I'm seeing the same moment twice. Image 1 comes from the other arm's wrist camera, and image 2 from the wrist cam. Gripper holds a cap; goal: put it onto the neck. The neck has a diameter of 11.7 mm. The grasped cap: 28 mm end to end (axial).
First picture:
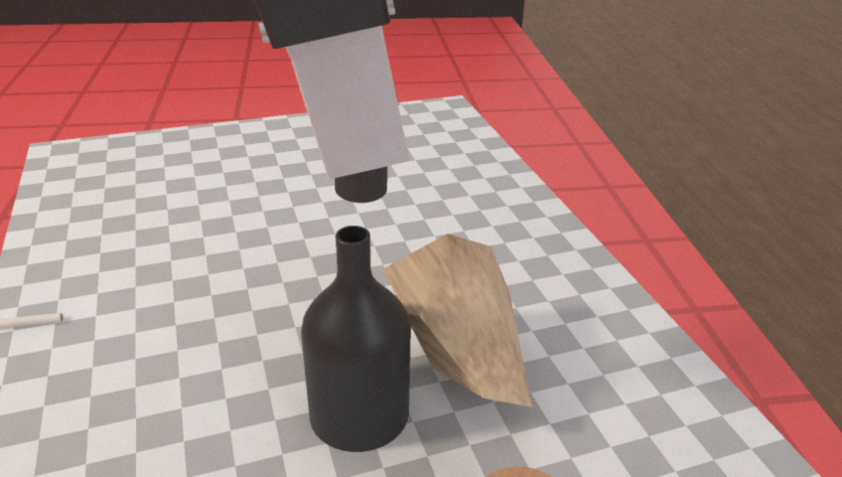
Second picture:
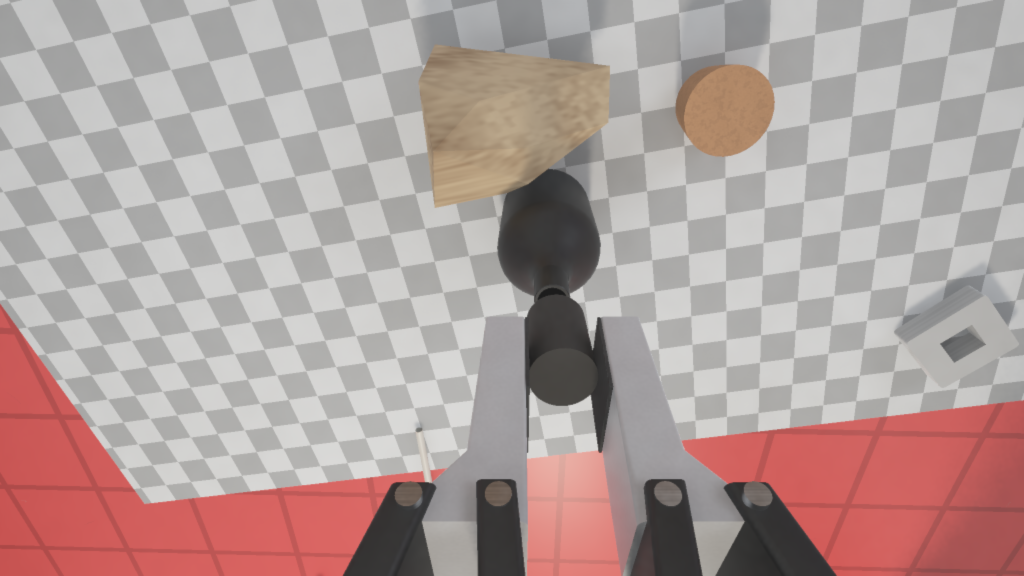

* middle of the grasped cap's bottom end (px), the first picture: (361, 189)
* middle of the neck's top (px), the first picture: (352, 234)
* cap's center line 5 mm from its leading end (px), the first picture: (361, 175)
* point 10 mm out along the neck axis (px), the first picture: (351, 209)
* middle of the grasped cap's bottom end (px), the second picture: (555, 320)
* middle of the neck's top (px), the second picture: (552, 300)
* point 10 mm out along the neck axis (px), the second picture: (553, 316)
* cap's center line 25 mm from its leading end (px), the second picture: (562, 370)
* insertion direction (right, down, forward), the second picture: [0.03, -0.46, 0.89]
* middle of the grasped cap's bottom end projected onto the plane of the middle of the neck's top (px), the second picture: (553, 292)
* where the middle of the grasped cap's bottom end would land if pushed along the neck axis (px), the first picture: (362, 234)
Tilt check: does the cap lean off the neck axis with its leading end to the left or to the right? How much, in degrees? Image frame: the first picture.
left, 1 degree
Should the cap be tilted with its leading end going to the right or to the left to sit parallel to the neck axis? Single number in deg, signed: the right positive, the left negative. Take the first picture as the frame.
1
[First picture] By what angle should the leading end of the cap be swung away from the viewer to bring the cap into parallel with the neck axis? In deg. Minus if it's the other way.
-1
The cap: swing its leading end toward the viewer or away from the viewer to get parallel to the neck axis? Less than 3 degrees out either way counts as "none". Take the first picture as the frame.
none
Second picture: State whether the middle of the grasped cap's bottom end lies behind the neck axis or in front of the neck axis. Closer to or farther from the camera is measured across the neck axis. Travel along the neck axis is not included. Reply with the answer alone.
in front
